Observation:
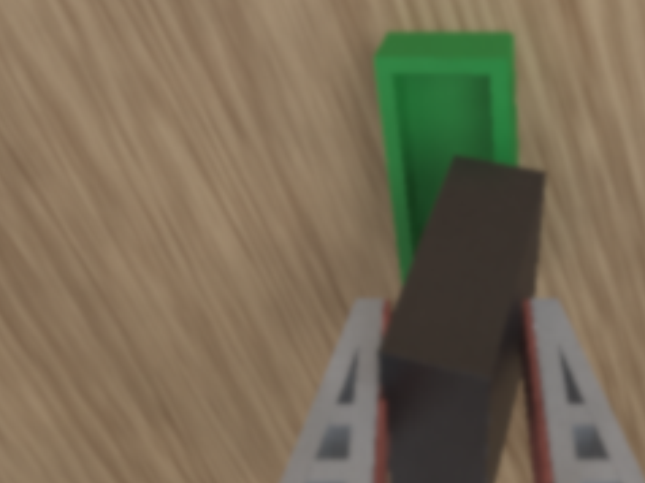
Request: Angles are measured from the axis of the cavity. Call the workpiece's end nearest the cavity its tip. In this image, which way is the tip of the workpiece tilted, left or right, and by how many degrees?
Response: Right, 4 degrees
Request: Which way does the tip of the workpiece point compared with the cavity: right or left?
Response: Right
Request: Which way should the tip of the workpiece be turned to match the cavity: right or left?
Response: Left
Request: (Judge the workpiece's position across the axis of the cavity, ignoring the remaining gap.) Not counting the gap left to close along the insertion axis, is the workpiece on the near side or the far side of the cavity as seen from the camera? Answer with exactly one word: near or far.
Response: far
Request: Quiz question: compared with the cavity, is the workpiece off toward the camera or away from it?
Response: Away from it
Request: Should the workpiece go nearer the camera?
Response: Yes
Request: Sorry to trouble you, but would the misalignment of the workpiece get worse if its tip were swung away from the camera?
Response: No
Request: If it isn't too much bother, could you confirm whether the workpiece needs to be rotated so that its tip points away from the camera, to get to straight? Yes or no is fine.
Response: Yes
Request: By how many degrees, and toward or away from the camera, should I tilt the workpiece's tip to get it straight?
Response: 11 degrees, away from the camera.
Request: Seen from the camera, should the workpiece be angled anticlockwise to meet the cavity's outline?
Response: Yes
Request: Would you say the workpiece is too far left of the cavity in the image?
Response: No
